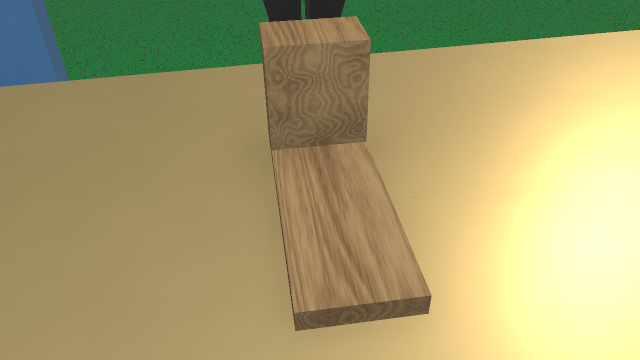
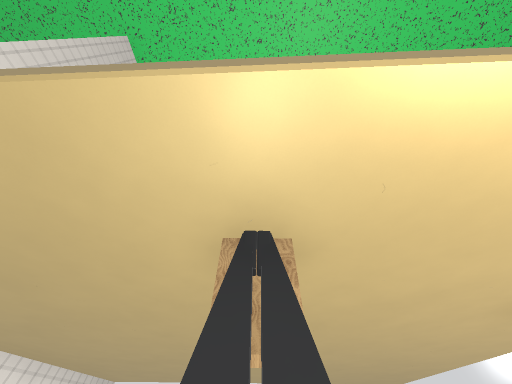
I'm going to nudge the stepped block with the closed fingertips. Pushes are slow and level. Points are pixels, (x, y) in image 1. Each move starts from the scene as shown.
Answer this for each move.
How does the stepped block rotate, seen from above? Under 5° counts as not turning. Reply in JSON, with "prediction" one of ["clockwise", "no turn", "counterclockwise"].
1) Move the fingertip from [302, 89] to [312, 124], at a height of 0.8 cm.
{"prediction": "no turn"}
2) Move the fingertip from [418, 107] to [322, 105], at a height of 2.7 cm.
{"prediction": "counterclockwise"}
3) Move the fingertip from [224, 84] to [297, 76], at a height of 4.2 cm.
{"prediction": "clockwise"}
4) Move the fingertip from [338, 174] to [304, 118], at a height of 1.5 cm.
{"prediction": "no turn"}
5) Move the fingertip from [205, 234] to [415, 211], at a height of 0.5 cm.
{"prediction": "counterclockwise"}
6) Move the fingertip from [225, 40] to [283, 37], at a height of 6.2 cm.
{"prediction": "clockwise"}
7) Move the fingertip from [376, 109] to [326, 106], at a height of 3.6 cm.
{"prediction": "no turn"}
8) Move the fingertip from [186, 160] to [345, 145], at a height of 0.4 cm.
{"prediction": "clockwise"}
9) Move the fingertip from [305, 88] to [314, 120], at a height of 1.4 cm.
{"prediction": "no turn"}
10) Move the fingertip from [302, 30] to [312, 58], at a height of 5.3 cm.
{"prediction": "no turn"}
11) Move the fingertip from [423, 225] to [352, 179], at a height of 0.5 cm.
{"prediction": "clockwise"}
